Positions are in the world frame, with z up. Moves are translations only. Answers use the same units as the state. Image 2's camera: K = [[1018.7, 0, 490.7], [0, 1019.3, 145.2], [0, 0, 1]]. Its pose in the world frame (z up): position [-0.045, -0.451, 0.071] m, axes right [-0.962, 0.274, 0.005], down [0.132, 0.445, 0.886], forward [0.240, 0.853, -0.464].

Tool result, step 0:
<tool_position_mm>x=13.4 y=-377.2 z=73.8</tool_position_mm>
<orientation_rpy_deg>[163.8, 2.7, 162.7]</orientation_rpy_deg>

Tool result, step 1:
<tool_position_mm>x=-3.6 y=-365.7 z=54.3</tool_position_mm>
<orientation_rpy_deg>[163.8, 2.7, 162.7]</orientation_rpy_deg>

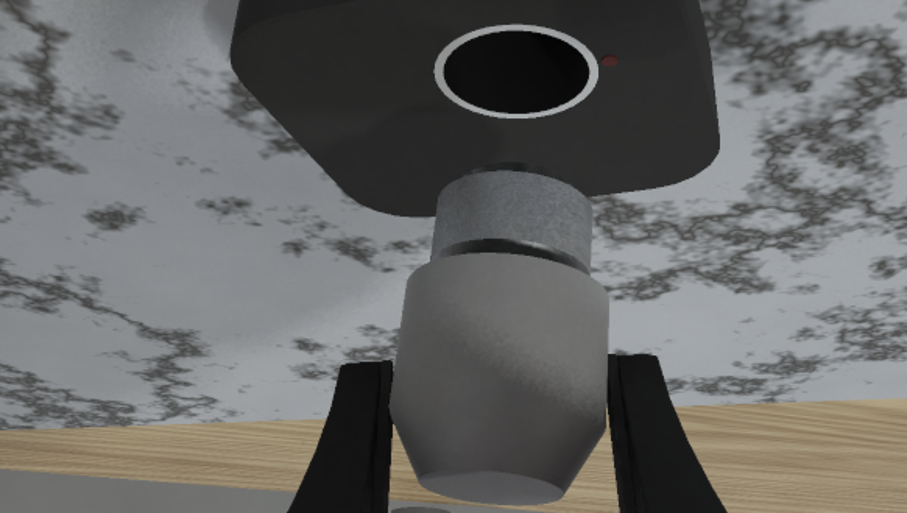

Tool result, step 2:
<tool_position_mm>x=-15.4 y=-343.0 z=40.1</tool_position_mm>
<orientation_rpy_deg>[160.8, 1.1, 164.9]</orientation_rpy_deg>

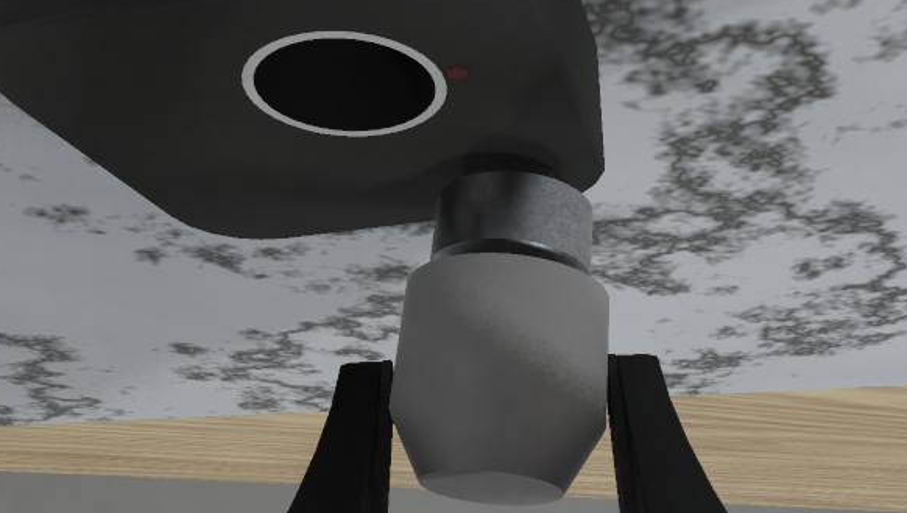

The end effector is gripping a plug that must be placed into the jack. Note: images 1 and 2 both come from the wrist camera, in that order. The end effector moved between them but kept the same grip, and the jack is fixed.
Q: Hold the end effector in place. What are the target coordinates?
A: x=-15.4 y=-343.0 z=40.1
